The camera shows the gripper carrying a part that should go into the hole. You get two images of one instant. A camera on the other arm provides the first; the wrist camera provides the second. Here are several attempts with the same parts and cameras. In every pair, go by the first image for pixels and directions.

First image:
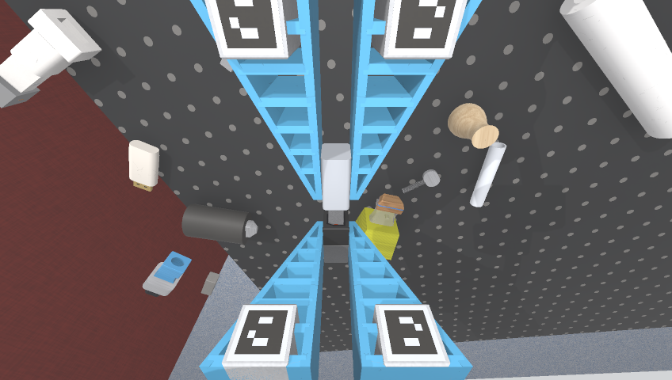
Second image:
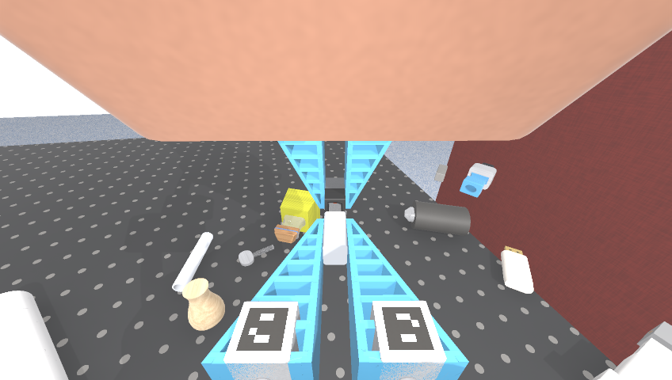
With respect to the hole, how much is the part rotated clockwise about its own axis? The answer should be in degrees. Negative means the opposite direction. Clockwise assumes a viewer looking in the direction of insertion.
0.0
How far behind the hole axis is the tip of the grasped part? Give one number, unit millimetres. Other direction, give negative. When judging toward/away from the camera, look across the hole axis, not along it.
0
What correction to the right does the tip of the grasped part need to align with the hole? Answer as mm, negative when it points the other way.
0
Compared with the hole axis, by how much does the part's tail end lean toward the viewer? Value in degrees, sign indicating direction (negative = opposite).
0.0
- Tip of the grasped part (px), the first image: (335, 218)
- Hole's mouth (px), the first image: (336, 218)

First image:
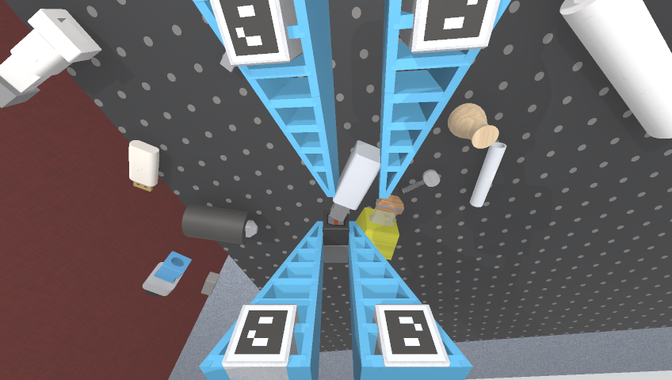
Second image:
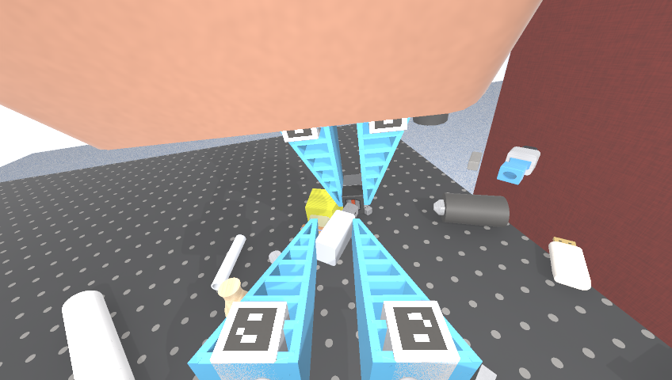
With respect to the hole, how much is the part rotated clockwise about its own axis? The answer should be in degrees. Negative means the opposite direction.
7.4
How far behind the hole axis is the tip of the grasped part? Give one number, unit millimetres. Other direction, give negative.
1
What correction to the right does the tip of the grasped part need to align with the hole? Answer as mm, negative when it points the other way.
0
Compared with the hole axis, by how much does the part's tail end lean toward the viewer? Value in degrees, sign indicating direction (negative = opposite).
-0.3
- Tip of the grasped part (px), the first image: (336, 214)
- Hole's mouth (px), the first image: (336, 218)

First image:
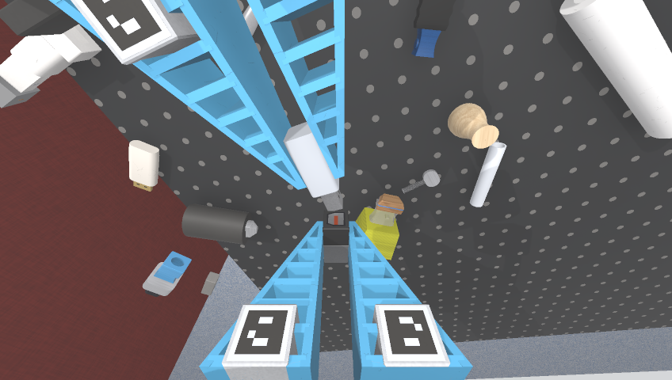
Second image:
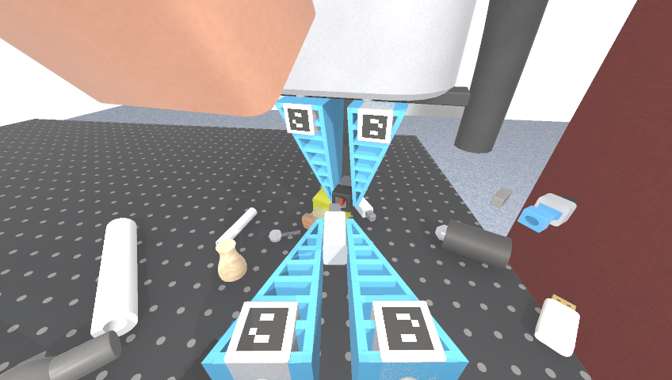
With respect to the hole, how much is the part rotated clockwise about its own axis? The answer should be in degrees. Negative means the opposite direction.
0.0
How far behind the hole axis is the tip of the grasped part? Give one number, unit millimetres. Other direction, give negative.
-4
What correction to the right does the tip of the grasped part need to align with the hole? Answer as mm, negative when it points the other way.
0
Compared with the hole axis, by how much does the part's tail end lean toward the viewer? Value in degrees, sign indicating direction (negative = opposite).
-1.6
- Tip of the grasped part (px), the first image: (335, 205)
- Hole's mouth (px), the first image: (336, 218)
